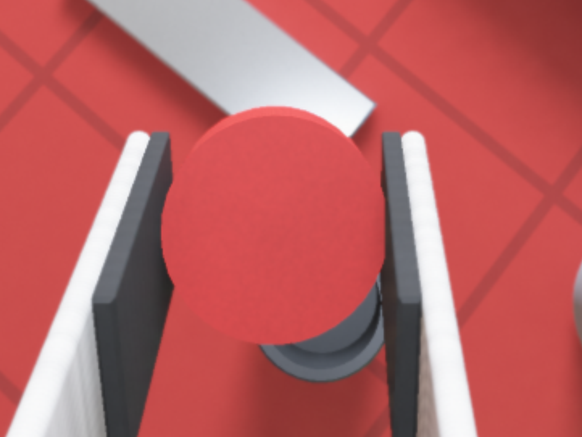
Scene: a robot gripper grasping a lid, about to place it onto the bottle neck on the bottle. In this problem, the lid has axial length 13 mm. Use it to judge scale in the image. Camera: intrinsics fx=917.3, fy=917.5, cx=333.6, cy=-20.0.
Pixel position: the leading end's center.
[274, 207]

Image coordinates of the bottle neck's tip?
[320, 304]

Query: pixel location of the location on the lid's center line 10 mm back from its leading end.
[275, 223]

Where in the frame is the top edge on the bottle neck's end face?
[321, 231]

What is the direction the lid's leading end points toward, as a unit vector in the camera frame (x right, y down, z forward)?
[-0.07, 0.04, 1.00]

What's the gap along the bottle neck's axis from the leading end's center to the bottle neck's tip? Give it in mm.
Can't tell exactly when looking along the axis: roughly 12 to 27 mm. A side view would help.

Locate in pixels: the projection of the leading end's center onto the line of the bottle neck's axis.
[319, 317]

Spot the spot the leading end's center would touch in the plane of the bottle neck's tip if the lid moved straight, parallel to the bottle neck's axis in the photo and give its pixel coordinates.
[280, 206]

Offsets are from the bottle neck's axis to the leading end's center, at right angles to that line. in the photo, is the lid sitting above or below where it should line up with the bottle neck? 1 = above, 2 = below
1

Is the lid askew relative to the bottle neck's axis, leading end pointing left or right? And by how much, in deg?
Left, 4°

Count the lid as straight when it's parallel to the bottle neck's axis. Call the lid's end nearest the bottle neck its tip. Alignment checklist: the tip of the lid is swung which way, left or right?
left

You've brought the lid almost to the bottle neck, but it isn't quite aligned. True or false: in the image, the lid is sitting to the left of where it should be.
True

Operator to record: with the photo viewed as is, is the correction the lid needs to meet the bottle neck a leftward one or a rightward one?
Rightward

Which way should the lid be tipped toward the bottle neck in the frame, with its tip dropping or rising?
dropping

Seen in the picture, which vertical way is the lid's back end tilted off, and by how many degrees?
Down, 11°

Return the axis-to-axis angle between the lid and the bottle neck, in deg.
12°
